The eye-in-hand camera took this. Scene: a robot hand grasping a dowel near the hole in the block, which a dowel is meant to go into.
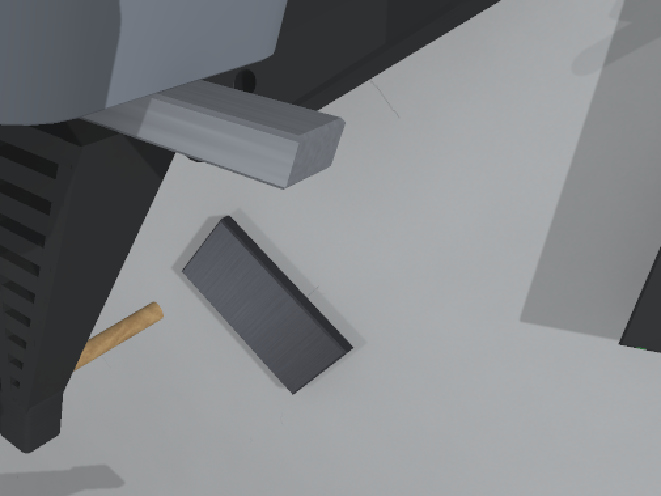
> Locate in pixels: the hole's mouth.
(244, 83)
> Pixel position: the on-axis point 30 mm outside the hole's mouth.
(163, 110)
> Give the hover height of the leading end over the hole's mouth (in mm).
35.9 mm
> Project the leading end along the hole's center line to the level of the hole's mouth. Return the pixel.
(242, 263)
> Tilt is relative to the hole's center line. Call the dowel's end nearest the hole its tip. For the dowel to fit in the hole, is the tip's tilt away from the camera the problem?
No
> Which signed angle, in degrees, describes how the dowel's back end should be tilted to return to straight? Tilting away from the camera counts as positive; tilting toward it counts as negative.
-20°
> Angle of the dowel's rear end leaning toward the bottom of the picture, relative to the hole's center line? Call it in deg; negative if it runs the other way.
+5
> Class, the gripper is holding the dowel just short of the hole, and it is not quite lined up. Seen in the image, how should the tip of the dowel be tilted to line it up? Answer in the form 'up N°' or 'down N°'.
down 5°
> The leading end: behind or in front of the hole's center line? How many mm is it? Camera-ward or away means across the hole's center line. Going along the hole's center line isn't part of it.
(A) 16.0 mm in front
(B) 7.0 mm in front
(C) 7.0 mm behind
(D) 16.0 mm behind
D
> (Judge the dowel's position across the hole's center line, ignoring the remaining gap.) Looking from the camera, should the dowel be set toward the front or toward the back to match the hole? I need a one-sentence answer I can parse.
It should be set toward the front.
